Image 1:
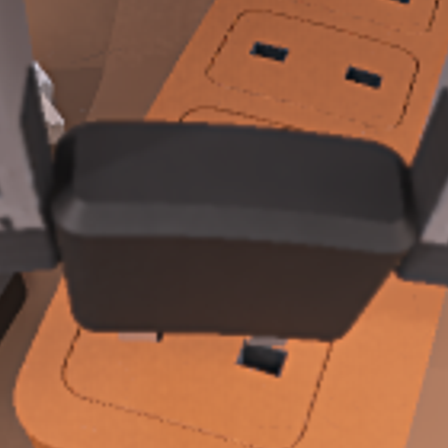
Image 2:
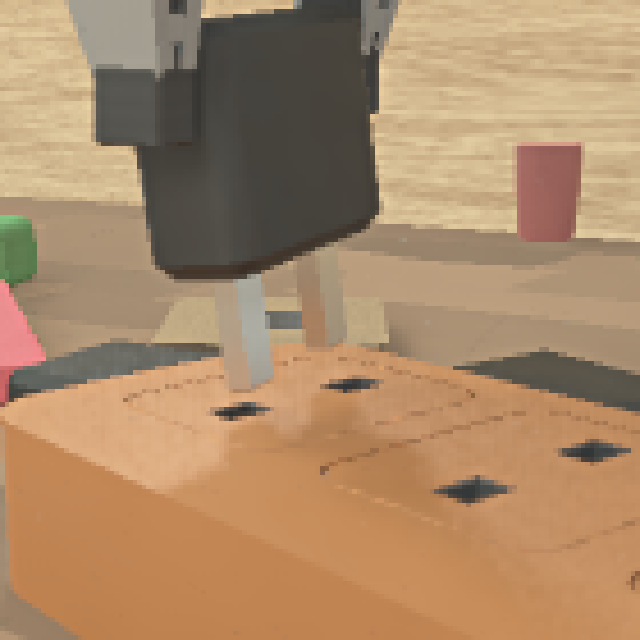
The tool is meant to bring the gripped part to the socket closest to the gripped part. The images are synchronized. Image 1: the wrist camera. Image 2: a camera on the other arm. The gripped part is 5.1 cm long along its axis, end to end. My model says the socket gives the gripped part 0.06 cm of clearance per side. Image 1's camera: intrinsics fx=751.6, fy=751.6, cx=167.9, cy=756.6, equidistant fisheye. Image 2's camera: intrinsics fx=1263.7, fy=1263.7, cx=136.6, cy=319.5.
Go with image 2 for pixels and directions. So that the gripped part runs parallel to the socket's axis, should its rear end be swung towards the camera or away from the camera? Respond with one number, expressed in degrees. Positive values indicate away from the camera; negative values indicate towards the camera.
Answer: 0
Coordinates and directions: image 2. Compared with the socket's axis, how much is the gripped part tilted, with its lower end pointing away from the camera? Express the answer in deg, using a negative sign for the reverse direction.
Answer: 0
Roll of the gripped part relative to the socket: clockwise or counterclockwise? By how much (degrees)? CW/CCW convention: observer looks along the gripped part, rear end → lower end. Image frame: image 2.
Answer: counterclockwise, 18°
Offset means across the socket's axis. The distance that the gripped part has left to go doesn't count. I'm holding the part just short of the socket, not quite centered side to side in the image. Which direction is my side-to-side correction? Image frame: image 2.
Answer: Rightward.
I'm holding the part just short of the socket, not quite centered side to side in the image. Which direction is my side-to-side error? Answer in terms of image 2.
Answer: Leftward.
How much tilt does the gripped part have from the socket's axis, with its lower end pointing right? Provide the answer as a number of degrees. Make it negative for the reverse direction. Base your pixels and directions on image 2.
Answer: 7
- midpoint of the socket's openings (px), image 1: [202, 340]
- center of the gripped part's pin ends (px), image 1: [202, 333]
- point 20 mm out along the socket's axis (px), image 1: [206, 280]
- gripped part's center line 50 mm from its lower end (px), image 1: [240, 169]
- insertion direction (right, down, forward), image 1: [0.01, -0.04, 1.00]
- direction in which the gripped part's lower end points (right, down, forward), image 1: [-0.04, -0.15, 0.99]
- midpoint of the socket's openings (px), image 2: [298, 397]
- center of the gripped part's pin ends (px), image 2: [291, 364]
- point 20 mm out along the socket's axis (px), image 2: [297, 263]
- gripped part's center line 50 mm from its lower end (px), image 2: [243, 22]
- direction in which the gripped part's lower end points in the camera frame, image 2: [0.16, 0.97, 0.19]
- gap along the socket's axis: 5 mm
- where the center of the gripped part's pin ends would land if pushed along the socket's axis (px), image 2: [291, 395]
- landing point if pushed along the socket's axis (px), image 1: [201, 346]
